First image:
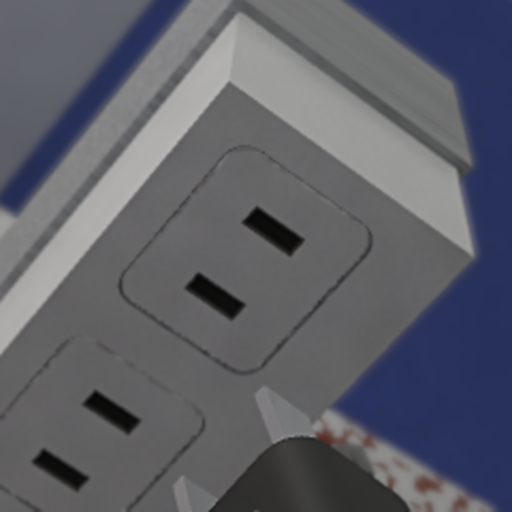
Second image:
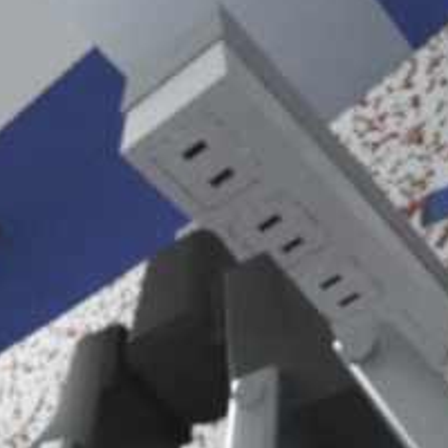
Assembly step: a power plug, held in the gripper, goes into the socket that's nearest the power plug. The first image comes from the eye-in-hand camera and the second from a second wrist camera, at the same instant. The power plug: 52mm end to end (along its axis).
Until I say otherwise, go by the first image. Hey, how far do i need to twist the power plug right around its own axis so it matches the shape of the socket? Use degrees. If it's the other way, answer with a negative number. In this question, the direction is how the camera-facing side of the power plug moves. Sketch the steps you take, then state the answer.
Across its tip, its midline runs from [194, 498] to [285, 398]
Matched to the socket, that would run from [199, 501] to [280, 395]
So it's rolled about 5° right
=> -5
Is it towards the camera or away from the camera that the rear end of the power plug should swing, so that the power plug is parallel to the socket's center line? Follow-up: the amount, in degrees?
6° away
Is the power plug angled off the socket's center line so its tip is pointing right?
No
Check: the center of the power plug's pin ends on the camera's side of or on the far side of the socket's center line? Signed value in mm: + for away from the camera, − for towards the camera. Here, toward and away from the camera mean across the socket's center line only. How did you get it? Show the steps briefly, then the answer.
The first image: tip at [239, 448], socket at [244, 264]
The second image: tip at [204, 246], socket at [208, 164]
Let g be the gap along the axis, d the offset away from the first image's camera, and s the offset to the right in the first image
s ≈ 1.4 mm
In the first image it looks 18.6 mm out along the axis: 0.52 g + 0.85 d - 0.01 s = 18.6
In the second image it looks -1.7 mm across the axis (right is positive): 0.94 d + 0.33 s = -1.7
Solving: g = 39.6 mm, d = -2.3 mm
=> -2.3
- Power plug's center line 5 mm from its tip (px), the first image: [249, 477]
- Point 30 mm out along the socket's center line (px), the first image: [230, 407]
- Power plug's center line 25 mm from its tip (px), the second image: [202, 298]
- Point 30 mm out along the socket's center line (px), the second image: [211, 227]
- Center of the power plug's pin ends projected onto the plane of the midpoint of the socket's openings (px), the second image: [202, 158]
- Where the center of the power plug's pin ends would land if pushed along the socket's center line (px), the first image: [256, 250]
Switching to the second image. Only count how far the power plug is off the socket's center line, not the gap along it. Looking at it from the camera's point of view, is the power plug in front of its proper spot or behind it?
front
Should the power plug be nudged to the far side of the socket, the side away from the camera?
Yes
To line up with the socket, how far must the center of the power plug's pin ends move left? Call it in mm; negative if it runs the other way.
-1.7
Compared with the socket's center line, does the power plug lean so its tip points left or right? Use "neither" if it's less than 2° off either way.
neither
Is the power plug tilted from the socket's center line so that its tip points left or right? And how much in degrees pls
1° right
